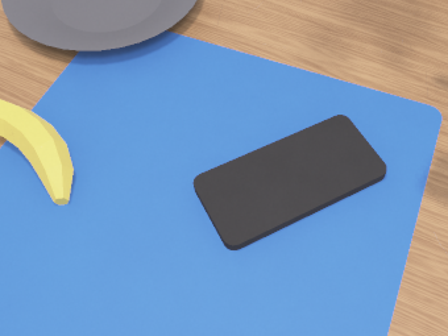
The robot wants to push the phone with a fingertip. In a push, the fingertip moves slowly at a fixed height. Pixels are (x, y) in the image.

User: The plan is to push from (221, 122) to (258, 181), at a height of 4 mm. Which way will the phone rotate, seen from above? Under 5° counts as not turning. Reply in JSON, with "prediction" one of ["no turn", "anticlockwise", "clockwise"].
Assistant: {"prediction": "anticlockwise"}

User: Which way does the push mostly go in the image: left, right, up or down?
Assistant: down
